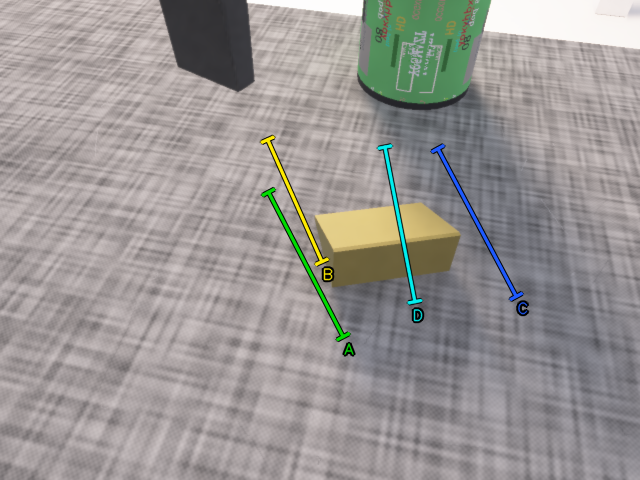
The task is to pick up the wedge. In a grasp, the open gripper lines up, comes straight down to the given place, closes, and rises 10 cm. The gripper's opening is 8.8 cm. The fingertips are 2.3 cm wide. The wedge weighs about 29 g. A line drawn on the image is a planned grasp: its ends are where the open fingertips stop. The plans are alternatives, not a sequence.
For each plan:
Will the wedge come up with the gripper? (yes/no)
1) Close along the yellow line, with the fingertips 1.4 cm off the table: no
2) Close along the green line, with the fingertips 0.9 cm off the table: no
